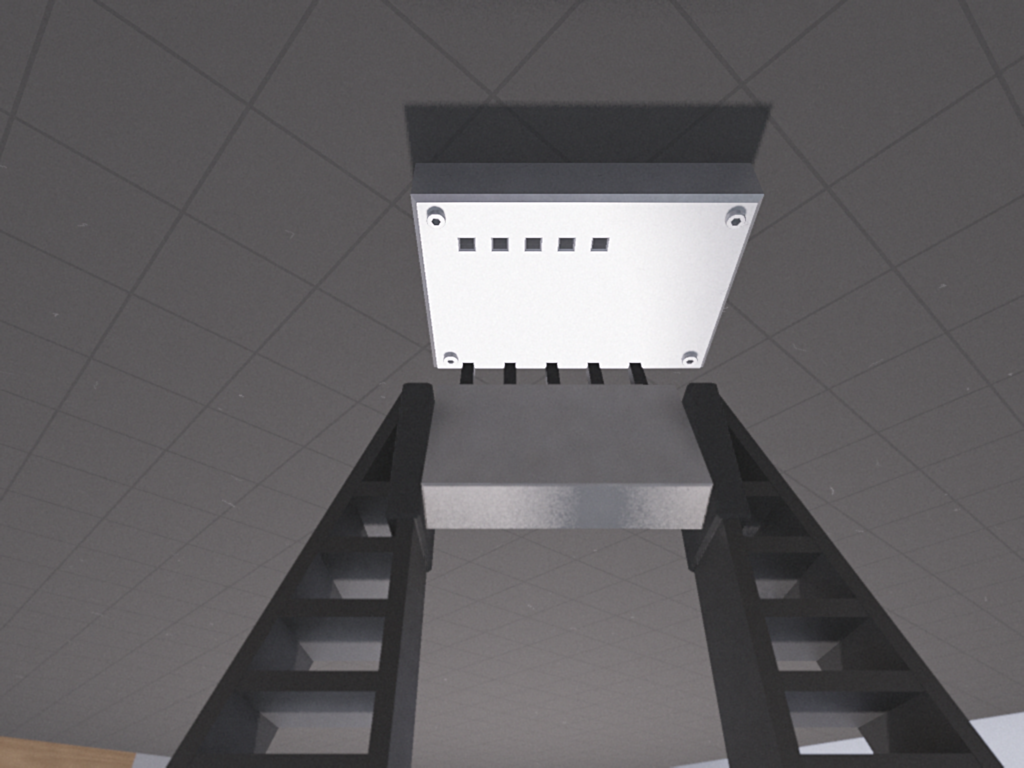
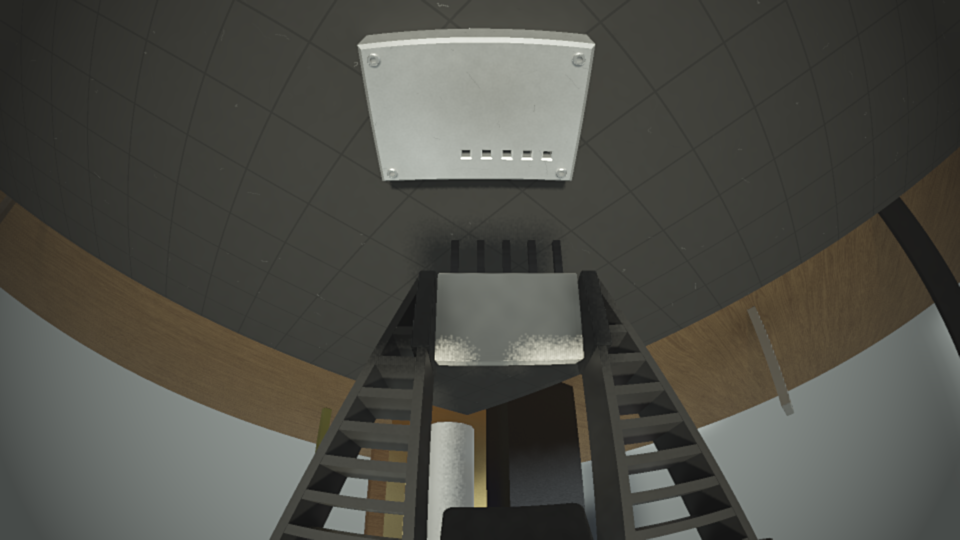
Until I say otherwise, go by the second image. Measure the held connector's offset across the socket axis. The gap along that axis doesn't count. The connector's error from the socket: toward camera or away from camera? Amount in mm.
Away from camera, 4.4 mm.
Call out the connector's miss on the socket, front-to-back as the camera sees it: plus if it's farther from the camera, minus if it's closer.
+4.4 mm
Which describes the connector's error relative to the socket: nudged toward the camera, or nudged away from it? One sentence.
It's nudged away from the camera.
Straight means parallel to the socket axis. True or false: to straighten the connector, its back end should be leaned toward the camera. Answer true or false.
true
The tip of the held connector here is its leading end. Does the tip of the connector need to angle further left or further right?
Further left
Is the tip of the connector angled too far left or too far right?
Too far right
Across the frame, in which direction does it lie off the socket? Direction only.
left
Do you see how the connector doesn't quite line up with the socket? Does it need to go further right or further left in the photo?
It needs to go further right.
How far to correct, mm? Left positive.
-2.8 mm
